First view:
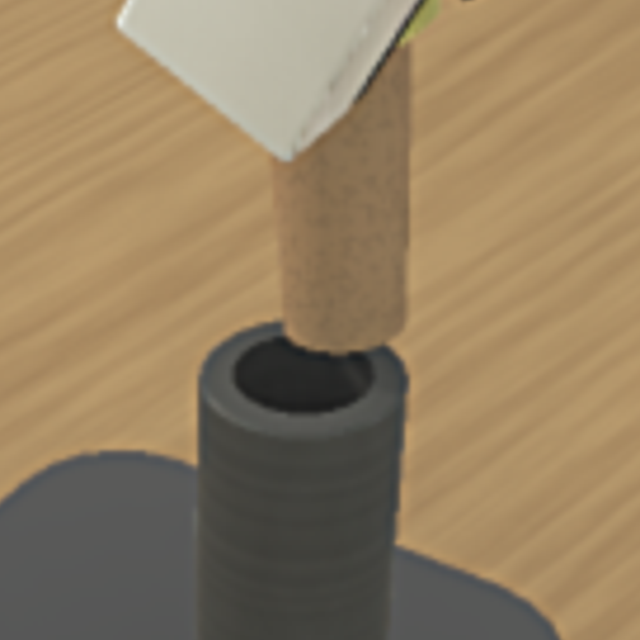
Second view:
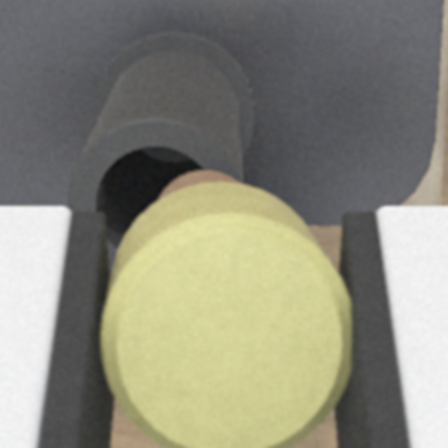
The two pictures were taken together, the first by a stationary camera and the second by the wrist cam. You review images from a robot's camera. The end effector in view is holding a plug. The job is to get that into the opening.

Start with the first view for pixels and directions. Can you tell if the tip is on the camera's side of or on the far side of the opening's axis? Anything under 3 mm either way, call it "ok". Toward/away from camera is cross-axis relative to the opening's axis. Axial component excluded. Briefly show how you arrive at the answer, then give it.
The first view: tip at [344, 323], opening at [303, 373]
The second view: tip at [205, 222], opening at [155, 204]
Let g be the gap along the axis, d the offset away from the first view's camera, and s the offset to the right in the first view
s ≈ 3.2 mm
In the first view it looks 4.2 mm out along the axis: 0.82 g + 0.57 d = 4.2
In the second view it looks 0.8 mm out along the axis: 0.28 g - 0.6 d + 0.74 s = 0.8
Solving: g = 2.5 mm, d = 3.8 mm
Answer: far side
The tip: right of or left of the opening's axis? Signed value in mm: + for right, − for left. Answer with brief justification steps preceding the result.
Tip at [344, 323], opening at [303, 373]
Gap along the axis ≈ 2.5 mm
Pushed straight in, it lands at [343, 348]
Its miss has a component of 38.7 px right
Scale that way ≈ 12.23 px/mm
Offset = 38.7 / 12.23 = 3.2 mm
Answer: +3.2
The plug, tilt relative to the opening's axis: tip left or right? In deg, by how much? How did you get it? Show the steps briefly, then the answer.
Tip at [344, 323]
10 mm back along its center line: [341, 213]
If it were straight, that would be at [351, 219]
The difference has a component of 9.8 px left
At about 12.63 px/mm, that's 9.8 / 12.63 = 0.8 mm
Its tail end leans asin(0.8 / 10) = 5° that way, so its tip points right
Answer: right, 5°
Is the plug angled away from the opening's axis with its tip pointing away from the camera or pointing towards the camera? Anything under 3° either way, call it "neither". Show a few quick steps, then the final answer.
If it were straight, the plug would be seen about 56° from end-on
It's seen about 62° from end-on
Its tail end leans 62 - 56 = 6° away from the camera, so its tip points towards the camera
Answer: towards
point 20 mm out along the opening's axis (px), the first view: [313, 161]
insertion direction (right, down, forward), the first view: [0.11, 0.76, 0.64]
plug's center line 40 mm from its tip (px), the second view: [229, 339]
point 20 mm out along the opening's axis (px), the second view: [142, 274]
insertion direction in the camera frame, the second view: [0.00, -0.16, 0.99]
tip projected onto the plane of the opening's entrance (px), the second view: [205, 215]
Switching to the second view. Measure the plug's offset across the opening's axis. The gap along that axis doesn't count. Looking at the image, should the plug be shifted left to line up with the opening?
Yes
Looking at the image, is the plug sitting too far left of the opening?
No
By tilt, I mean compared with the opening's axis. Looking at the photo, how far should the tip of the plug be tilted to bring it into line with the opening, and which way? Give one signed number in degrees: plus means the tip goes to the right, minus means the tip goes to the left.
2°
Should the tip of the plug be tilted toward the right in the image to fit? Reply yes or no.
yes
